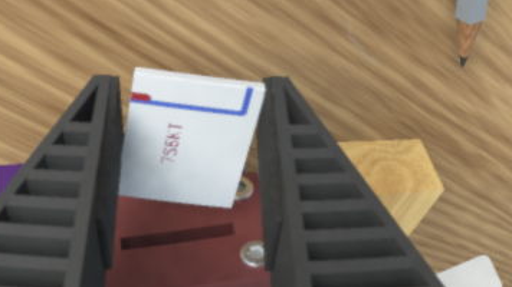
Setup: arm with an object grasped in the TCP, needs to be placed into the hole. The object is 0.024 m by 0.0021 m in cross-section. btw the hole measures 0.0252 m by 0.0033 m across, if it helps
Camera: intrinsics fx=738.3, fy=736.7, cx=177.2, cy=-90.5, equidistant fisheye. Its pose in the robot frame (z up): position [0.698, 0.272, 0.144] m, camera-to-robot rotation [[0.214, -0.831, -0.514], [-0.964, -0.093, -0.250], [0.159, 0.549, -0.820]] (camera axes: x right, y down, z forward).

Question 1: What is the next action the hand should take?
Swing the object's back end 9 degrees to the left and 10 degrees toward the viewer, pivoting on its leading end. Roll it 10 degrees anticlockwise, as seen from its back end. Shift the object 0.9 mm to the right and 1.6 mm toward the viewer. Then slide it straight in.
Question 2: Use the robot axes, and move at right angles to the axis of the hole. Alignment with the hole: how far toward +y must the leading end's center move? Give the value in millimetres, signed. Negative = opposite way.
-0.6
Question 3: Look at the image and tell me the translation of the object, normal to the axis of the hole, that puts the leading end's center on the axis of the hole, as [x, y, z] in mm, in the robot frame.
[0.1, -0.6, 1.7]
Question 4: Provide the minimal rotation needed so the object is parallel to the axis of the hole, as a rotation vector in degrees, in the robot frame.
[2, -8, 11]
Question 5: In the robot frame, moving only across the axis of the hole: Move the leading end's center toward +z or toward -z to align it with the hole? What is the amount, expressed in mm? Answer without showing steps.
+z, 1.7 mm
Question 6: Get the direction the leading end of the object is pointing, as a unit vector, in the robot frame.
[-0.99, -0.03, 0.15]
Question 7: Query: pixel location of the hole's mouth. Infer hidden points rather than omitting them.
(178, 236)
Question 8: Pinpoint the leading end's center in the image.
(173, 198)
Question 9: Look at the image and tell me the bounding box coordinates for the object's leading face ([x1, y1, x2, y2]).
[115, 188, 230, 208]
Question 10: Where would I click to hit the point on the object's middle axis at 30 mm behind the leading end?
(198, 86)
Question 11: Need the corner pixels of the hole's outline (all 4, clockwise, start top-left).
(119, 237), (233, 222), (236, 234), (121, 250)
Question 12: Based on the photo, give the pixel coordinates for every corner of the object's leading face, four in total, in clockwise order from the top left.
(116, 188), (230, 201), (230, 208), (115, 195)
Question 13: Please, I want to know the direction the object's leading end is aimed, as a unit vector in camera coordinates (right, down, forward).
[-0.16, 0.91, 0.39]
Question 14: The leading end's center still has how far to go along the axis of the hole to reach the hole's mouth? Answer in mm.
13.0 mm
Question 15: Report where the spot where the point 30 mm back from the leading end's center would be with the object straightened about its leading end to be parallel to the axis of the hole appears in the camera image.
(172, 105)
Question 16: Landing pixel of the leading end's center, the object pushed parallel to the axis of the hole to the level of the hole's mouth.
(174, 230)
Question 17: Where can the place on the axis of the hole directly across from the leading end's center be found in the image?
(177, 205)
